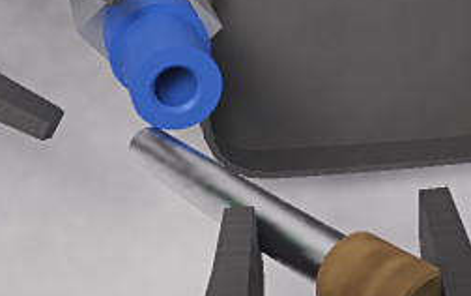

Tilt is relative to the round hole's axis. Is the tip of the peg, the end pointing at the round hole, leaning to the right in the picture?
No
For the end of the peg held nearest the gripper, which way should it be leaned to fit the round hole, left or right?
left
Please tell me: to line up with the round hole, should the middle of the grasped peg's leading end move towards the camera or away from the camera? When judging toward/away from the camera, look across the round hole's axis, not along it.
Towards
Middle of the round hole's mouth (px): (176, 89)
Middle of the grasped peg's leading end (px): (148, 147)
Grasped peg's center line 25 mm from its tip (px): (224, 196)
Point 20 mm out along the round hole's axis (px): (198, 138)
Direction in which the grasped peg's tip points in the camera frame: [-0.61, -0.17, 0.78]
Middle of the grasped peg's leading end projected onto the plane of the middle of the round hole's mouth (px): (138, 117)
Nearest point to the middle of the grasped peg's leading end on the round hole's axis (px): (189, 118)
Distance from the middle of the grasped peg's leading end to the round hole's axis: 9 mm
